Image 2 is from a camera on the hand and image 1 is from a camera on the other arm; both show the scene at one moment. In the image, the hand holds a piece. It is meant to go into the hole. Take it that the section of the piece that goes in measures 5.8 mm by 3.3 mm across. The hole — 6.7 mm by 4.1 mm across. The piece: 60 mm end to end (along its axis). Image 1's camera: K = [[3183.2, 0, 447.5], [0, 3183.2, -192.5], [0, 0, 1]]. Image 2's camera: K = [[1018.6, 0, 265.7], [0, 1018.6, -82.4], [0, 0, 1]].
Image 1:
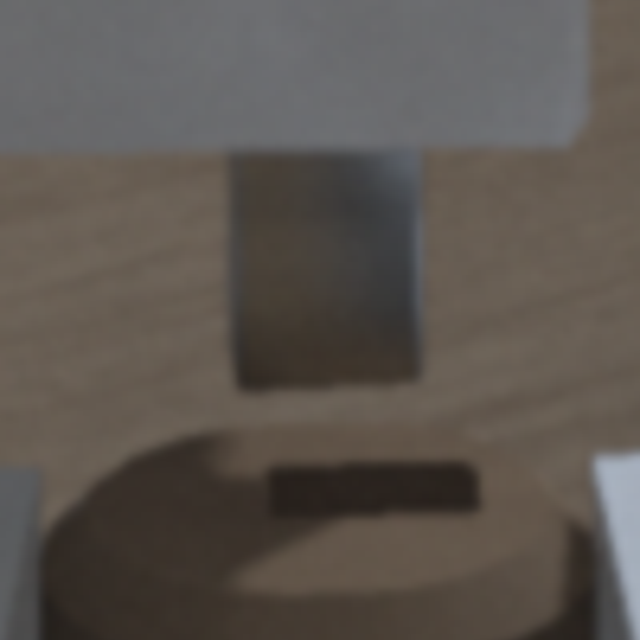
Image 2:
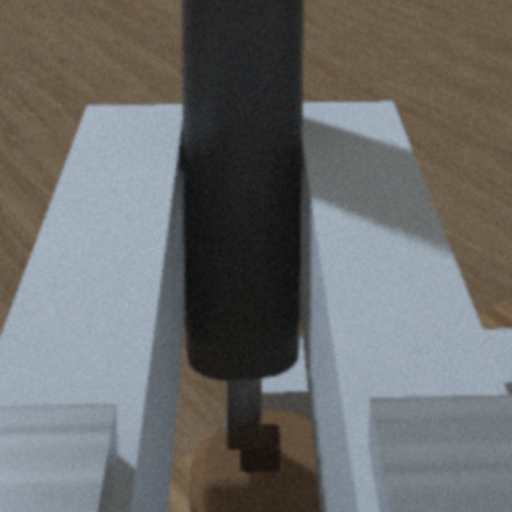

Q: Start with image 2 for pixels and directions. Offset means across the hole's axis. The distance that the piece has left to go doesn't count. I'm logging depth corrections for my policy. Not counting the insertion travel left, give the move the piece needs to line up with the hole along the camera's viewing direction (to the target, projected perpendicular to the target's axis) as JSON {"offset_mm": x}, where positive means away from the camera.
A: {"offset_mm": 1.4}
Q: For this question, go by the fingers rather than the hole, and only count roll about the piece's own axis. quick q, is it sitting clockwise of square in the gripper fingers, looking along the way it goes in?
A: no
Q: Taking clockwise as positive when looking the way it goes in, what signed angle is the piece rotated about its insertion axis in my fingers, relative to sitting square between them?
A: -5°
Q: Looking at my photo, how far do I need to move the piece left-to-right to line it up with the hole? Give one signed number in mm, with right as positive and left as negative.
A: +1.8 mm
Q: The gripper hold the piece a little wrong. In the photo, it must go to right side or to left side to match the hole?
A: Right side
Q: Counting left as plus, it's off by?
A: 1.8 mm
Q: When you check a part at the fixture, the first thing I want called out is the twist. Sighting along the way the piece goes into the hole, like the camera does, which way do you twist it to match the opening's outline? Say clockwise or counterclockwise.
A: clockwise
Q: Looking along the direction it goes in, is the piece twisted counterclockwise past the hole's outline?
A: Yes.
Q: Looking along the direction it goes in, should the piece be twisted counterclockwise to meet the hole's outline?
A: No.
